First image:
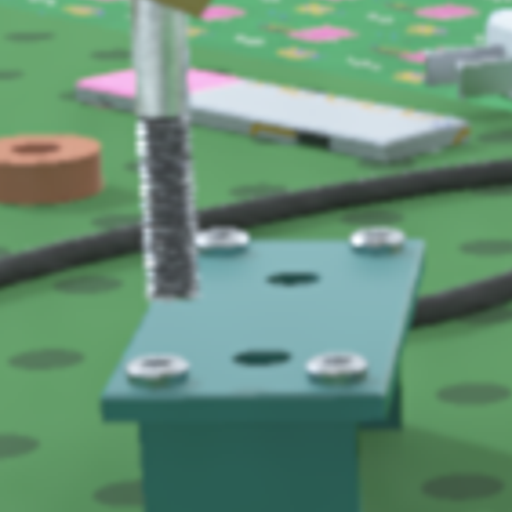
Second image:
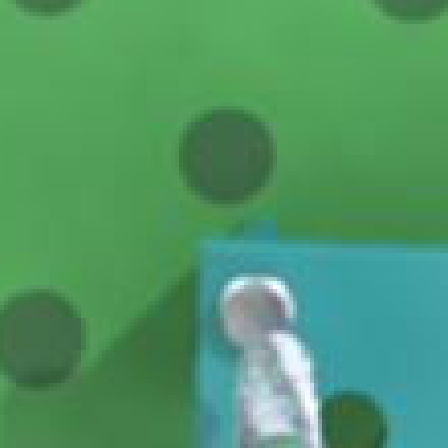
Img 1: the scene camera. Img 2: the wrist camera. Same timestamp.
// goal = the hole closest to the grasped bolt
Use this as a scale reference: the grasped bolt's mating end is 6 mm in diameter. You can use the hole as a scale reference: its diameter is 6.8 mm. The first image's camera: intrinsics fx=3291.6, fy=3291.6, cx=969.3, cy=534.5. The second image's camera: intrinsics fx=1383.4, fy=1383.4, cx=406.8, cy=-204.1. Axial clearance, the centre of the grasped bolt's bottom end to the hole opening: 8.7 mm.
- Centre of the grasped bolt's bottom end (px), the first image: x=174, y=298
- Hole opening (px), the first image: x=262, y=358
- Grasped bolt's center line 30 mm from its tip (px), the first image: x=158, y=22
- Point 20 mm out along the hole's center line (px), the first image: x=252, y=184
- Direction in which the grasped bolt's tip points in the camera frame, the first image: [0.00, 0.97, 0.23]
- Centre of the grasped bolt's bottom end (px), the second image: x=274, y=367
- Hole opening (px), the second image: x=348, y=429
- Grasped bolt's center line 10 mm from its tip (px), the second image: x=276, y=415
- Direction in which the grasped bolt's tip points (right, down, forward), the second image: [-0.11, 0.05, 0.99]
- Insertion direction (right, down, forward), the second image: [0.00, 0.05, 1.00]
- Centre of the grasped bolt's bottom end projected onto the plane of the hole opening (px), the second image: x=284, y=331
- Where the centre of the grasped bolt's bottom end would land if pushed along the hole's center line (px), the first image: x=179, y=374
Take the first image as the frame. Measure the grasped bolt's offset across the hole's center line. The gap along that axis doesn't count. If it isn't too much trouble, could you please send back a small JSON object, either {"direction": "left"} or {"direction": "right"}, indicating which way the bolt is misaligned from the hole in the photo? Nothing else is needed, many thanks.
{"direction": "left"}
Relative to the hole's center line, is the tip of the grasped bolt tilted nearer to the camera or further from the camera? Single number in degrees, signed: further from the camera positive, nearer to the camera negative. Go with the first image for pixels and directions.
-6
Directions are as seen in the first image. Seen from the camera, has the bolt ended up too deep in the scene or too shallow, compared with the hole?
Too shallow
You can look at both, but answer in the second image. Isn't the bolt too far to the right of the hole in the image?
No
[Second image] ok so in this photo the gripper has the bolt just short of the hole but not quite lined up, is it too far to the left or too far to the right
too far to the left
